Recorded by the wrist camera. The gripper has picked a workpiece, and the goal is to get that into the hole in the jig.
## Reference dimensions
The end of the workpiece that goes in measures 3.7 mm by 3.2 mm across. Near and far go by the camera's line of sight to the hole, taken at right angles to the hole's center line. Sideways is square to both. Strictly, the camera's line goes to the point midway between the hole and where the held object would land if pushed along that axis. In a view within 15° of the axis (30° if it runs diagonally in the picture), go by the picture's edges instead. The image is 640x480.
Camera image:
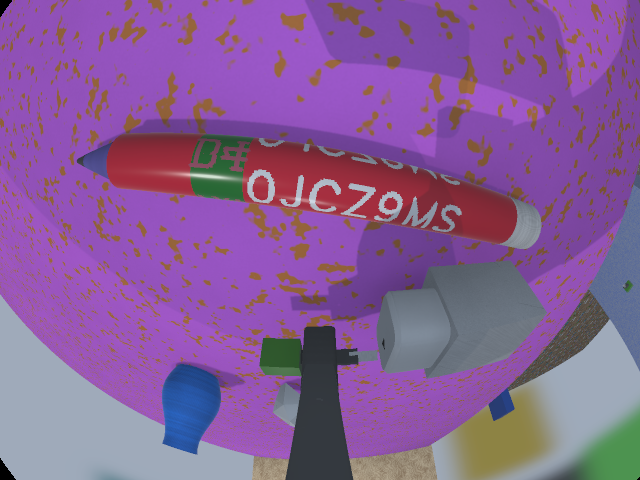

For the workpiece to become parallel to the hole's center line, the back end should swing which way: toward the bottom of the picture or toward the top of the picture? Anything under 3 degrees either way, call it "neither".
neither
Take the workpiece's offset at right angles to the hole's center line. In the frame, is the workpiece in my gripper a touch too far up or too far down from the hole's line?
down
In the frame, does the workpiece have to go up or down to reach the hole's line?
It has to go up in the frame.
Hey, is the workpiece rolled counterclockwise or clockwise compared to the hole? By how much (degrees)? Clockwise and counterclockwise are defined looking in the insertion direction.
Can't tell exactly from this view: probably between 34 degrees clockwise and 11 degrees counterclockwise. I'd look again from closer, or from another side.
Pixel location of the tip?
(377, 354)
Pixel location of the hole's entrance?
(383, 343)
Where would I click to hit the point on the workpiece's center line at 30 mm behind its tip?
(288, 357)
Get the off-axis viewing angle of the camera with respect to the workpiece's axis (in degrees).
79 degrees
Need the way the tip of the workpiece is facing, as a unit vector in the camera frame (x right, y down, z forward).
[1.00, -0.02, 0.01]
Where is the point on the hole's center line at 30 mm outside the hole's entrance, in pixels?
(297, 347)
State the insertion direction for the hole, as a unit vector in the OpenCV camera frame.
[1.00, -0.02, 0.01]
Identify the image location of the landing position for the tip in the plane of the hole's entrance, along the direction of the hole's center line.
(385, 354)
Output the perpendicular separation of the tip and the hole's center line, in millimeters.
4.2 mm
